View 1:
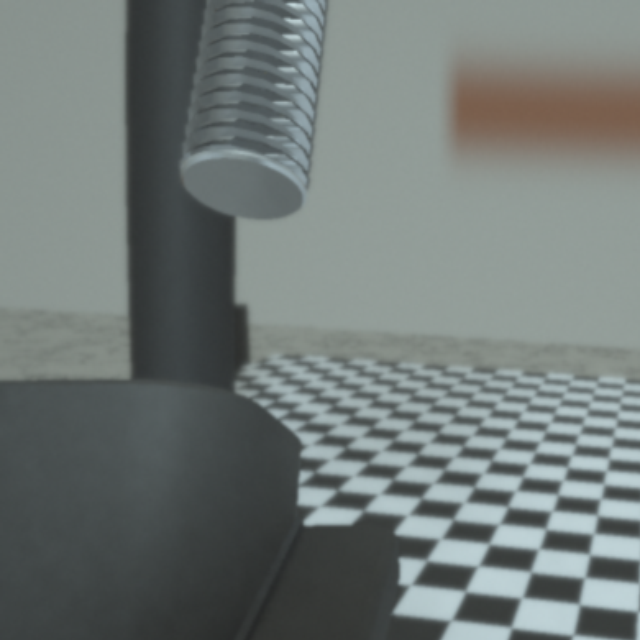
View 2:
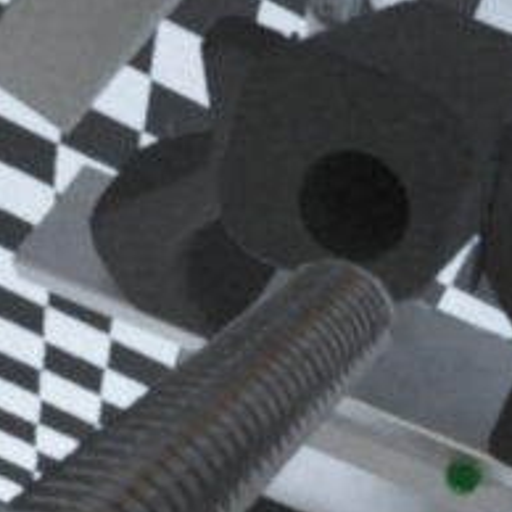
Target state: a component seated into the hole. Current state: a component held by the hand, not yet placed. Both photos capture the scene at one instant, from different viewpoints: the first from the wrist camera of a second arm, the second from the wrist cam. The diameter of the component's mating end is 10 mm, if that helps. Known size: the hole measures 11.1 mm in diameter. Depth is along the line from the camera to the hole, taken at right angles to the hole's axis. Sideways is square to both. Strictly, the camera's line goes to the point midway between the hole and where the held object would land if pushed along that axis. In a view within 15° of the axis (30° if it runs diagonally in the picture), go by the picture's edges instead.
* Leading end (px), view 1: (244, 190)
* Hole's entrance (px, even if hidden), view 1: (150, 412)
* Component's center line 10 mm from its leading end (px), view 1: (258, 86)
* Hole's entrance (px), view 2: (353, 206)
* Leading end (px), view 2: (338, 314)
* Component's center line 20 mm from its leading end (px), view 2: (236, 412)
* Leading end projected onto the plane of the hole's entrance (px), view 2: (408, 248)
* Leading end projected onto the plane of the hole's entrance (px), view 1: (223, 406)

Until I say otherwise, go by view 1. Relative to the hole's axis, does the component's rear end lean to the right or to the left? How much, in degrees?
2° right

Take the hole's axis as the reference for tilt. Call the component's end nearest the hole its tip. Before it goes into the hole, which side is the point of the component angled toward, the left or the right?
It's angled toward the left.

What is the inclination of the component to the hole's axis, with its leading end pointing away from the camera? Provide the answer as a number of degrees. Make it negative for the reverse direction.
-1

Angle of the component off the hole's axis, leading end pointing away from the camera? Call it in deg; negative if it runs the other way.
-1

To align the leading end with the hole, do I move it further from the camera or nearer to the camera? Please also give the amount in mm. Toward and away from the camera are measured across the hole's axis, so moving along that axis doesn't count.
4.1 mm further

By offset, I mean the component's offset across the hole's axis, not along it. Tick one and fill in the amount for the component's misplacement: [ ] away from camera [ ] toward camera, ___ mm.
Toward camera, 4.1 mm
